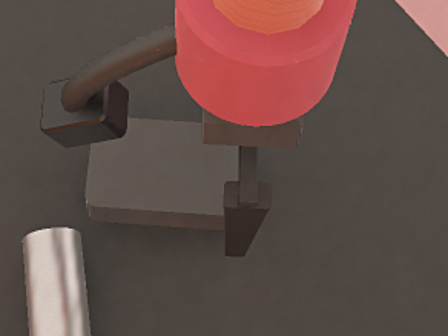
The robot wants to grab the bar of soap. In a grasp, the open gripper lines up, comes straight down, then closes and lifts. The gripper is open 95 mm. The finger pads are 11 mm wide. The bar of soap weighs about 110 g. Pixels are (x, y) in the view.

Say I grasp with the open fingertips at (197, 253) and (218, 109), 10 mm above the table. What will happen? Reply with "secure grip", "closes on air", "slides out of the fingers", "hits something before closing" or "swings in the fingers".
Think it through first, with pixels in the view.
Way in: clear.
The fingers overlap it by 17 mm from their tips.
Width at the pads: 58 mm
Once gripped, the pads press on it head-on.
Weight: about 110 g
Center of mass: (163, 172), 27 mm horizontally from the middle of where it's gripped
The pads can hold that.
Answer: secure grip
